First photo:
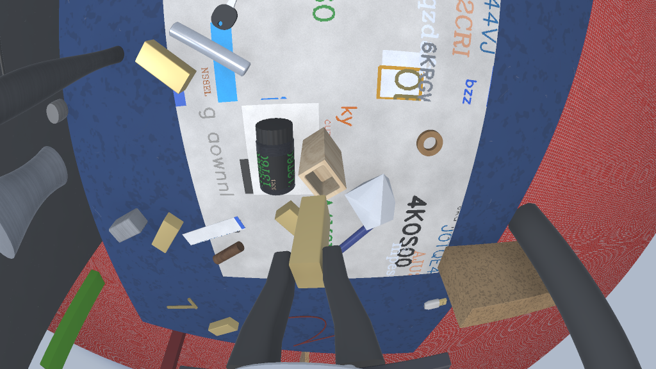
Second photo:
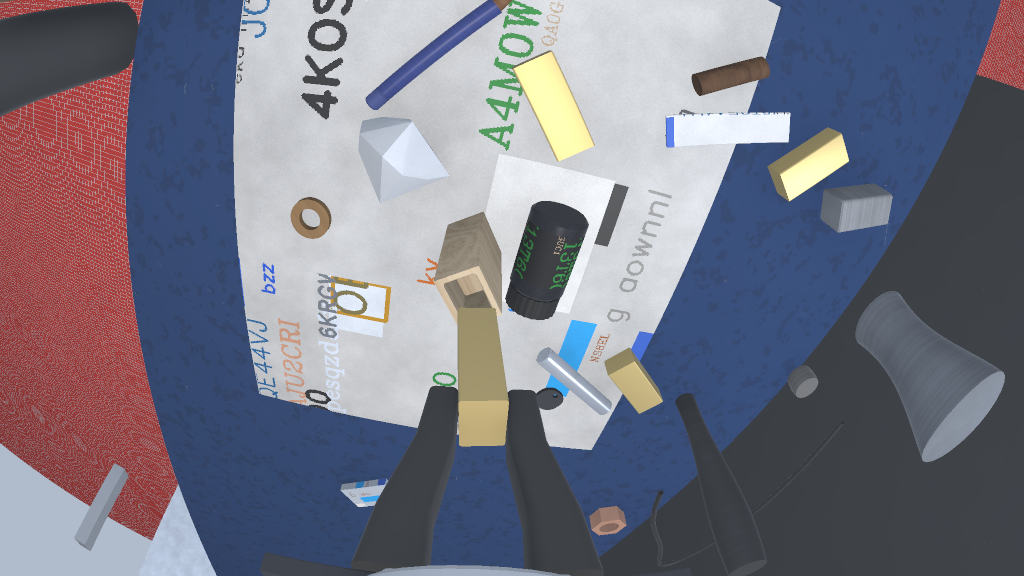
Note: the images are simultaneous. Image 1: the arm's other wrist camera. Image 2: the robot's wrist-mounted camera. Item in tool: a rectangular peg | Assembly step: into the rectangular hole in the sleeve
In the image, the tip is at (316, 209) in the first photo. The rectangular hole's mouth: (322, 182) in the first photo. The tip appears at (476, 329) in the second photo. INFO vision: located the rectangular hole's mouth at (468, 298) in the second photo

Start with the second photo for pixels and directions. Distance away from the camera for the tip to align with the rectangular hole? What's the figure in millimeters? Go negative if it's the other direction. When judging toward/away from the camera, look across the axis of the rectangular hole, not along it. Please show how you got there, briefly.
The second photo: tip at (476, 329), rectangular hole at (468, 298)
The first photo: tip at (316, 209), rectangular hole at (322, 182)
Let g be the gap along the axis, d the offset away from the second photo's camera, and s the offset to the right in the second photo
s ≈ 4.5 mm
In the second photo it looks 12.1 mm out along the axis: 0.55 g + 0.83 d - 0.02 s = 12.1
In the first photo it looks 16.4 mm out along the axis: 0.52 g - 0.85 d + 0.09 s = 16.4
Solving: g = 26.3 mm, d = -2.7 mm
Answer: 2.7

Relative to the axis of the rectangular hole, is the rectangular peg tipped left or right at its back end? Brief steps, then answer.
Tip at (476, 329)
50 mm back along its center line: (482, 421)
If it were straight, that would be at (470, 426)
The difference has a component of 12.3 px right
At about 3.21 px/mm, that's 12.3 / 3.21 = 3.8 mm
Its back end leans asin(3.8 / 50) = 4° that way, so its tip points left
Answer: Right

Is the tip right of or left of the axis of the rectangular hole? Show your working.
Tip at (476, 329), rectangular hole at (468, 298)
Gap along the axis ≈ 26.1 mm
Pushed straight in, it lands at (478, 294)
Its miss has a component of 10.0 px right
Scale that way ≈ 2.23 px/mm
Offset = 10.0 / 2.23 = 4.5 mm
Answer: Right

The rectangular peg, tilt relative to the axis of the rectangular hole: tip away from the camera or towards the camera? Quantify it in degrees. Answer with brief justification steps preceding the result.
Tip at (476, 329)
50 mm back along its center line: (482, 421)
If it were straight, that would be at (470, 426)
The difference has a component of 4.9 px towards the camera
At about 2.06 px/mm, that's 4.9 / 2.06 = 2.4 mm
Its back end leans asin(2.4 / 50) = 3° that way, so its tip points away from the camera
Answer: Away, 3 degrees

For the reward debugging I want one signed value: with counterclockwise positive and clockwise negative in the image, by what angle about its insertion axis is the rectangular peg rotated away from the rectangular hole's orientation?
-25°

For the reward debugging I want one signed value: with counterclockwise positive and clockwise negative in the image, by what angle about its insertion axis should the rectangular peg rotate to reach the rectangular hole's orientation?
25°
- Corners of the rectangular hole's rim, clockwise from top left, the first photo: (304, 176), (323, 165), (340, 187), (322, 198)
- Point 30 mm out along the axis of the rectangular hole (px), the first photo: (323, 208)
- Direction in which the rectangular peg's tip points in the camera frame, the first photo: [0.05, -0.58, 0.82]
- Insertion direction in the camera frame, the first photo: [-0.02, -0.53, 0.85]
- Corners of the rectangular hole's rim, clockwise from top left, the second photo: (442, 284), (475, 273), (493, 311), (462, 321)
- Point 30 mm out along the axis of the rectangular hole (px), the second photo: (463, 340)
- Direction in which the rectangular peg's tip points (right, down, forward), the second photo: [-0.10, -0.49, 0.86]
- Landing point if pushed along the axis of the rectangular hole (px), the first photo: (316, 186)
